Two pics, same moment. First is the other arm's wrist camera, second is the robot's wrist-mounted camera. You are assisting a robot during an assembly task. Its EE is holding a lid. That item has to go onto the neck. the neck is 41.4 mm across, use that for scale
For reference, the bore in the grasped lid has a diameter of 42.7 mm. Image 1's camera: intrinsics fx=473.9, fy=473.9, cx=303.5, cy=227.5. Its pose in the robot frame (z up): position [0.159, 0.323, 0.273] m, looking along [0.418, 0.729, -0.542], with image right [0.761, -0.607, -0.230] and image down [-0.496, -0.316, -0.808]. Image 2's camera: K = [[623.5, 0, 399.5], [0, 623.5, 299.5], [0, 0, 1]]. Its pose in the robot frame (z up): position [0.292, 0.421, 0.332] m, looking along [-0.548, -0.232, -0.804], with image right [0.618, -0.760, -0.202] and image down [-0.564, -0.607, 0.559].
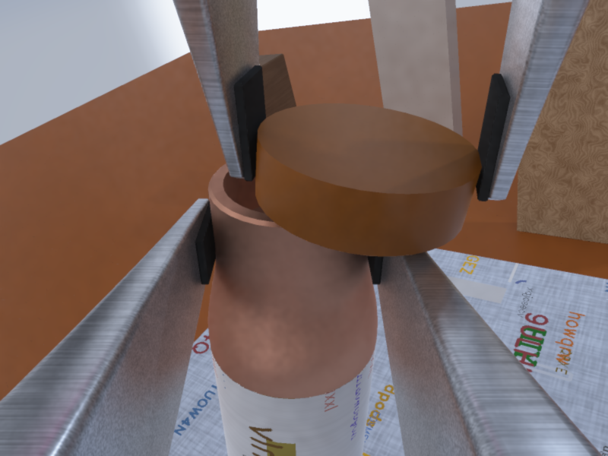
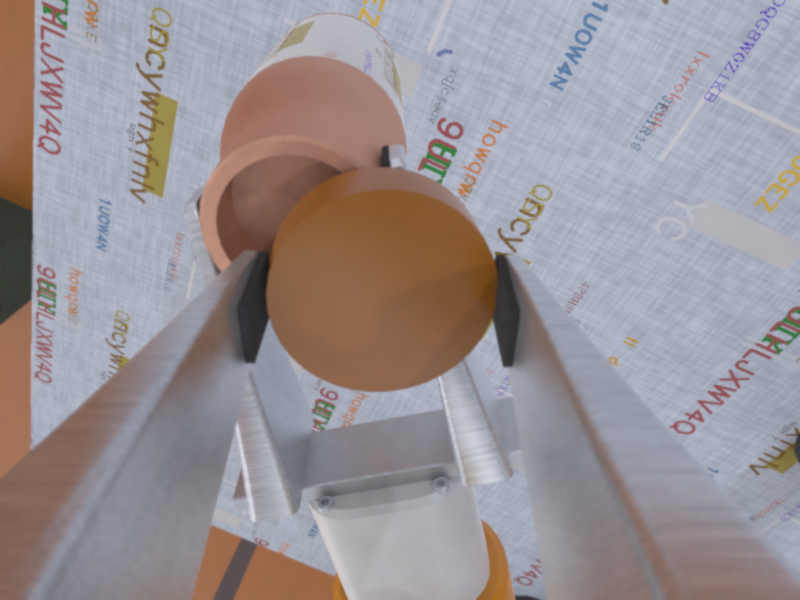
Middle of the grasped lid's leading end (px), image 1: (358, 195)
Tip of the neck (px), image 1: (290, 179)
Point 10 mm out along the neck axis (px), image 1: (290, 142)
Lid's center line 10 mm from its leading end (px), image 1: (365, 155)
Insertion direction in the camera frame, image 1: [0.00, 0.83, 0.56]
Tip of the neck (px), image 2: (295, 230)
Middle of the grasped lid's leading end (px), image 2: (379, 269)
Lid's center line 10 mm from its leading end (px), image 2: (382, 291)
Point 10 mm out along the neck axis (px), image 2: (289, 251)
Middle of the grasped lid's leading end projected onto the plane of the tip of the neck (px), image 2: (379, 264)
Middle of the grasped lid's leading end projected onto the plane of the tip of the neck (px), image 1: (358, 204)
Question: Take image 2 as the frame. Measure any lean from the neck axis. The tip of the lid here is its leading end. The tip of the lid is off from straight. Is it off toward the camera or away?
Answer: away
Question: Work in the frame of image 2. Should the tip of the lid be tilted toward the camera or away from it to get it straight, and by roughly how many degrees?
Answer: Toward the camera, 3°
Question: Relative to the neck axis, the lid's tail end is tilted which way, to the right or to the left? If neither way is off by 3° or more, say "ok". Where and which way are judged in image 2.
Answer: Right
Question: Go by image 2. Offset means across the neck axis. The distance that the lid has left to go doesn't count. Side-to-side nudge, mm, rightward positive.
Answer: -19 mm
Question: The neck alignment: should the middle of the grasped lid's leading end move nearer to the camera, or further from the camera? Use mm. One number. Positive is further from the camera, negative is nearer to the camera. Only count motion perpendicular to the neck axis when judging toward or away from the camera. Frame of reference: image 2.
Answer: -6
